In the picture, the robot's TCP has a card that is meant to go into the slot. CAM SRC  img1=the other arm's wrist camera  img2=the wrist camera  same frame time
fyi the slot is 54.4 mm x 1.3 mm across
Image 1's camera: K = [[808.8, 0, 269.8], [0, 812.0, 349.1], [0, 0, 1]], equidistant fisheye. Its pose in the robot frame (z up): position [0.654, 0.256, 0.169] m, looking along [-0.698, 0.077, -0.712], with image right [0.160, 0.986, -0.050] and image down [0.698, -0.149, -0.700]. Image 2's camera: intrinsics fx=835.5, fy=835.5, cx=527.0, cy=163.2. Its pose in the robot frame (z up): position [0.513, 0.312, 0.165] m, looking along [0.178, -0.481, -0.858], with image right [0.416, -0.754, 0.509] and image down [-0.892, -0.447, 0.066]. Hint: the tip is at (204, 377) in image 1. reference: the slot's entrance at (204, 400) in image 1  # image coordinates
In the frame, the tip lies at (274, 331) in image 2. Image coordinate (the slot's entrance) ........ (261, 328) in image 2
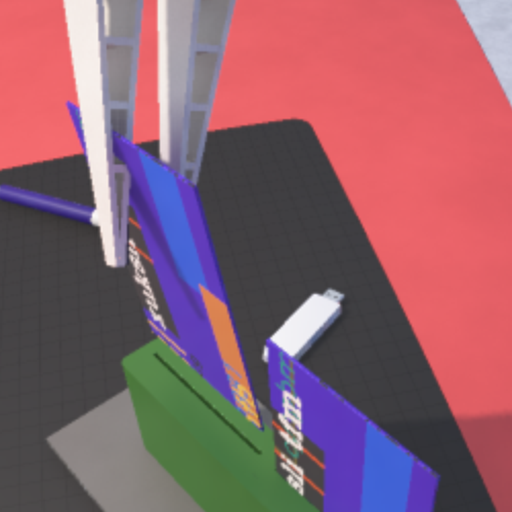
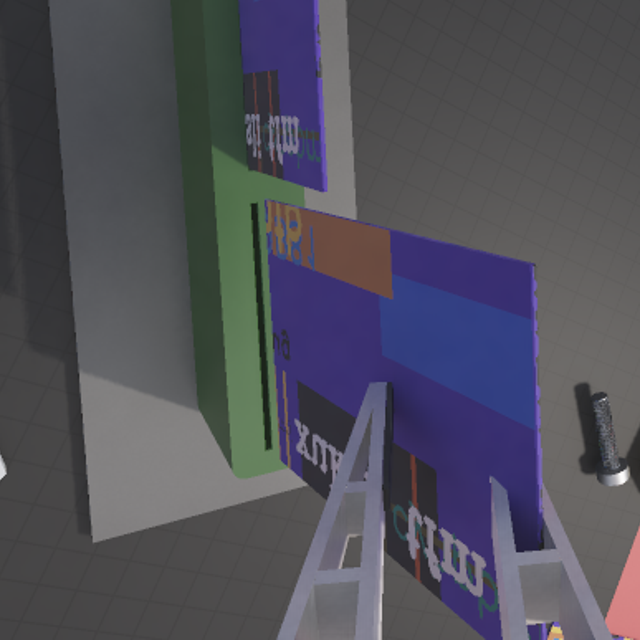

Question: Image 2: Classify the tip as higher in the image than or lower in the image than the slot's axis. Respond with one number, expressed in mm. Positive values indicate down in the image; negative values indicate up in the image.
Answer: -2.3

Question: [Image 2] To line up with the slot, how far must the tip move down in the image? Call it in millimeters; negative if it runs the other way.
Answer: 2.3

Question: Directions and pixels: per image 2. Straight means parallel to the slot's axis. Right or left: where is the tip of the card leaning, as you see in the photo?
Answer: left

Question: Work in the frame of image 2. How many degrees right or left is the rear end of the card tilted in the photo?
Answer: 7° right.

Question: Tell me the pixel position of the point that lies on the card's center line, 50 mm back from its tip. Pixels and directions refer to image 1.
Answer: (162, 255)

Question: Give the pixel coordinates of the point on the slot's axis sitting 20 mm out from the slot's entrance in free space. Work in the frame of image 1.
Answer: (196, 354)

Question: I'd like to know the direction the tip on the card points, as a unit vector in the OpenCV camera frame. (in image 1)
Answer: [0.15, 0.63, 0.76]

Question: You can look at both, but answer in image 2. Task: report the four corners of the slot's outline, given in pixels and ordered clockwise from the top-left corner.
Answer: (251, 208), (257, 207), (271, 444), (265, 445)

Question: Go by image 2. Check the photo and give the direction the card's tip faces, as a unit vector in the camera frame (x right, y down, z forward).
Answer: [-0.62, -0.06, 0.78]

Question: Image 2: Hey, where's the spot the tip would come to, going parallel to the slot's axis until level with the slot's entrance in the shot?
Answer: (260, 317)

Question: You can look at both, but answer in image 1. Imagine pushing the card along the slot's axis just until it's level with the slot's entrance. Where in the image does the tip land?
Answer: (209, 404)
